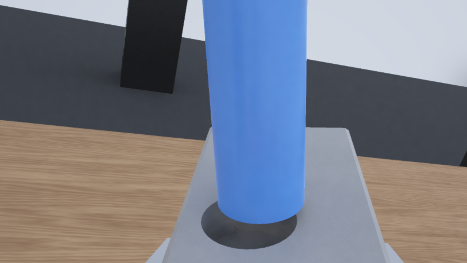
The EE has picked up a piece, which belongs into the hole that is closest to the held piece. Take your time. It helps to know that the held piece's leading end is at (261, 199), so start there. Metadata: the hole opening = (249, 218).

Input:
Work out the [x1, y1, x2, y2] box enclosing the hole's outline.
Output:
[201, 193, 296, 249]
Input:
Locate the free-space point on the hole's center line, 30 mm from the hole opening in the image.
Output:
(247, 100)
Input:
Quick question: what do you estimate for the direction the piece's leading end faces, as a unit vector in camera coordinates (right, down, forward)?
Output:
[0.02, 0.91, 0.42]
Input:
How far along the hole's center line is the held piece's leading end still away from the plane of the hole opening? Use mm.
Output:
2.6 mm
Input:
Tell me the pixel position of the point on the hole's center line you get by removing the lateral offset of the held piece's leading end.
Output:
(249, 209)
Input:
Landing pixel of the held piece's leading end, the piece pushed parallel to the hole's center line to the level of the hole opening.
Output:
(261, 208)
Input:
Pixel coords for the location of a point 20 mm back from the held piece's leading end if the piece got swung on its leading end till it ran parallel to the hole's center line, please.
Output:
(261, 124)
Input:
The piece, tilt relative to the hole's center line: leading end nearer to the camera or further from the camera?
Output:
nearer
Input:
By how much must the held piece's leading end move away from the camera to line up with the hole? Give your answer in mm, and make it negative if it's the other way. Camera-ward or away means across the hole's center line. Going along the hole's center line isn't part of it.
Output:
-4.4
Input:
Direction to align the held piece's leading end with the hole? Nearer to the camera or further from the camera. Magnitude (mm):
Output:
4.4 mm nearer
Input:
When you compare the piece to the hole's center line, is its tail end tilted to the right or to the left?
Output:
left
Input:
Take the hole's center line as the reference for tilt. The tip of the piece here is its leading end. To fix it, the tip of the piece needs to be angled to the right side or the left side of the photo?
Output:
It needs to be angled to the left side.
